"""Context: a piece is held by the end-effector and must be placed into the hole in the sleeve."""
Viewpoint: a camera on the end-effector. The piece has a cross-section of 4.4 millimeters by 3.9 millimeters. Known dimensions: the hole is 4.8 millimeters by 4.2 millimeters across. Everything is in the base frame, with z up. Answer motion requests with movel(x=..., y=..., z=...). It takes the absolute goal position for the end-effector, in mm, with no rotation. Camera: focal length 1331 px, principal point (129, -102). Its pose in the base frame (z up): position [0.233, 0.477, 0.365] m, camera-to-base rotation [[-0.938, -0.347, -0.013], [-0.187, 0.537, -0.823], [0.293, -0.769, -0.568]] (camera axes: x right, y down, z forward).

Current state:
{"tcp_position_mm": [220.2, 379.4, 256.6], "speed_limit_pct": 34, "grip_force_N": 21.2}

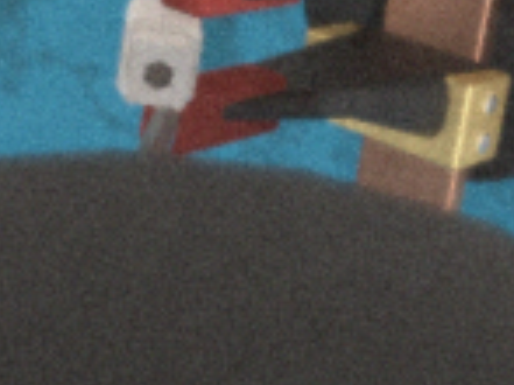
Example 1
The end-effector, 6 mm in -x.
movel(x=214.2, y=379.4, z=256.6)
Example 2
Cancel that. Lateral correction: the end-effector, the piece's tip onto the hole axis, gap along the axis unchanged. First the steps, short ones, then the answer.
Now at [220.2, 379.4, 256.6]
Move by [2.9, -1.7, 3.7]
x: 220.2 + 2.9 = 223.1
y: 379.4 - 1.7 = 377.7
z: 256.6 + 3.7 = 260.3
Answer: movel(x=223.1, y=377.7, z=260.3)
